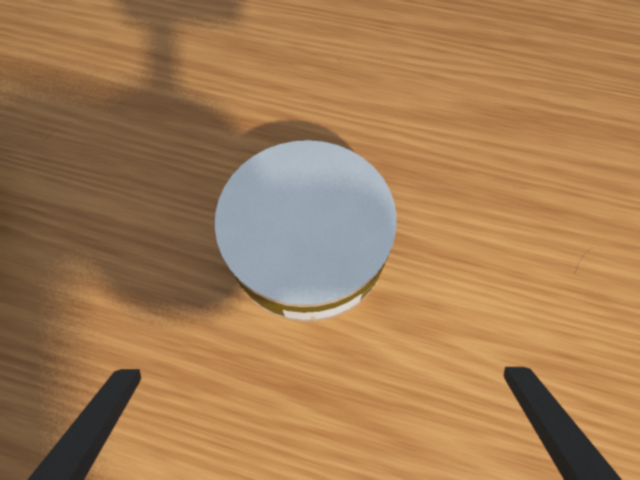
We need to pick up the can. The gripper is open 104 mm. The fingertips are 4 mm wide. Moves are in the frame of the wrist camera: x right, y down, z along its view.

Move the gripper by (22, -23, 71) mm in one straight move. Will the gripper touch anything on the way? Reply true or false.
true

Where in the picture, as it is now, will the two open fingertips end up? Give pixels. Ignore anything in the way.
(255, 272) and (481, 270)

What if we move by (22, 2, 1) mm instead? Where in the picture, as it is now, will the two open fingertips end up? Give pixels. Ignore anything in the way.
(217, 378) and (578, 376)

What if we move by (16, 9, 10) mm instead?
(207, 393) and (542, 391)

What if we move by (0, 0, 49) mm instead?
(193, 334) and (449, 332)

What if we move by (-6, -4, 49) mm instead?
(178, 325) and (436, 323)
